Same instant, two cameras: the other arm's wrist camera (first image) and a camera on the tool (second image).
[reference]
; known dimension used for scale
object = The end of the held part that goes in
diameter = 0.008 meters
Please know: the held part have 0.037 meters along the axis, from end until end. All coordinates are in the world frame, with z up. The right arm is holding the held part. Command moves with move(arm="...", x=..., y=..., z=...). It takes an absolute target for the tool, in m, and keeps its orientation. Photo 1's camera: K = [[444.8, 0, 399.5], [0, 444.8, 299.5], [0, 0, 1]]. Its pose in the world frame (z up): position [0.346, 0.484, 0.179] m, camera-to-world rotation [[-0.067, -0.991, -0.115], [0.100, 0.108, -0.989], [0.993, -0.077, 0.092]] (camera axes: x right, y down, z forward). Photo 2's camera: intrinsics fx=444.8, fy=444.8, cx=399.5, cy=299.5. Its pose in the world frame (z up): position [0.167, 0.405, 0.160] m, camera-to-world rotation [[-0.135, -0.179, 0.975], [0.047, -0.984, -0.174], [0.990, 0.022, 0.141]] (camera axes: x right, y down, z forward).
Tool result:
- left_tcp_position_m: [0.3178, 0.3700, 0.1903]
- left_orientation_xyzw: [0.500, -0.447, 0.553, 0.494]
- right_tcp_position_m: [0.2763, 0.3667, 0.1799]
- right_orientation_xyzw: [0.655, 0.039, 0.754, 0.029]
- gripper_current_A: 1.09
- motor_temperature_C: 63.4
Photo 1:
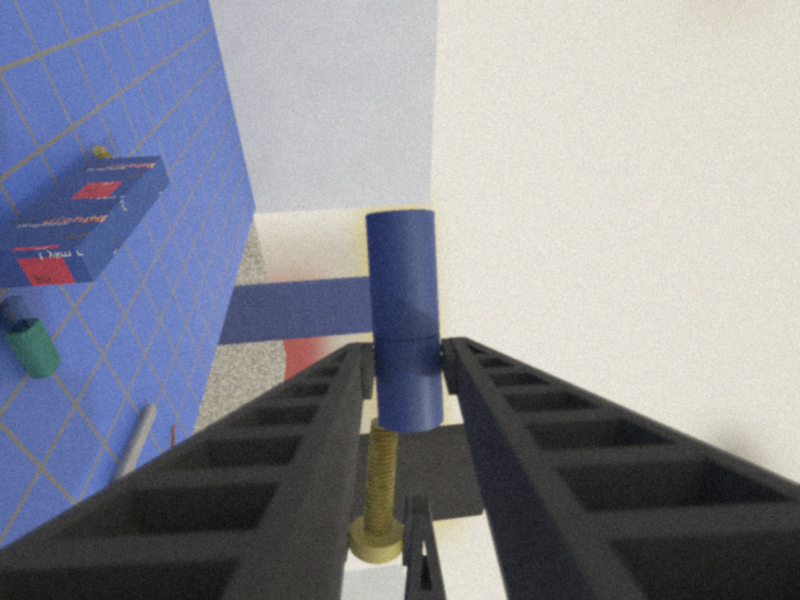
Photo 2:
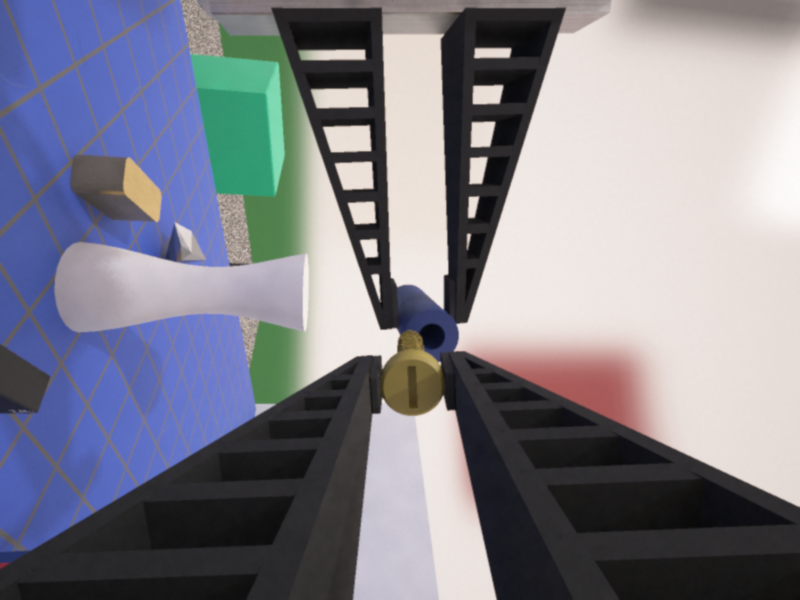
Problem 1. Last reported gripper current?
1.09 A
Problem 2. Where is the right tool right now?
[0.2763, 0.3667, 0.1799]
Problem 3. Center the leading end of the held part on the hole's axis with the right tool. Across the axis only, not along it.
move(arm="right", x=0.2762, y=0.3683, z=0.1869)
